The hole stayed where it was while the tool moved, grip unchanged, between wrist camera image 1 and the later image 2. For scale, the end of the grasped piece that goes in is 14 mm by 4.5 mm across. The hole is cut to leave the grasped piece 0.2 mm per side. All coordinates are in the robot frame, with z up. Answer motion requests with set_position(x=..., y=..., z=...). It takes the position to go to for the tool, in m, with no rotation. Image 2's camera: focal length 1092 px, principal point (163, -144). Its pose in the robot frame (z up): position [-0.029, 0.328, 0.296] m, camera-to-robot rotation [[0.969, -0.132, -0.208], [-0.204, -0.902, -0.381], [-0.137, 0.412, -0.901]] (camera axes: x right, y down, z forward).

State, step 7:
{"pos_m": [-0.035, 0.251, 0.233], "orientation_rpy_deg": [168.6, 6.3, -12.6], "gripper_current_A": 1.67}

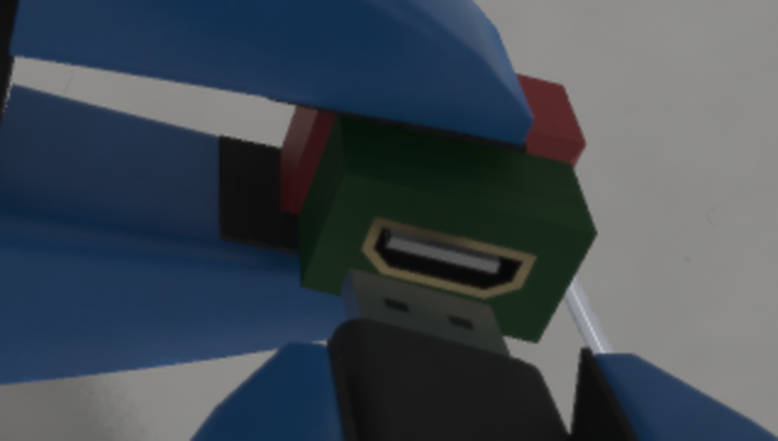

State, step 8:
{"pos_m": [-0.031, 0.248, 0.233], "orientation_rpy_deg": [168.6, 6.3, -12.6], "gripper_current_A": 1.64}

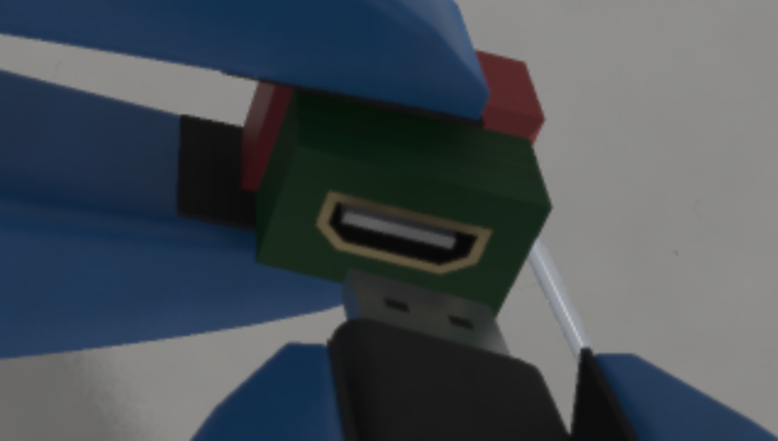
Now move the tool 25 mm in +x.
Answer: set_position(x=-0.006, y=0.248, z=0.233)
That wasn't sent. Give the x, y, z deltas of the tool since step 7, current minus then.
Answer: [0.004, -0.003, 0.000]
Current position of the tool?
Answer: [-0.031, 0.248, 0.233]
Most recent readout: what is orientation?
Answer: [168.6, 6.3, -12.6]
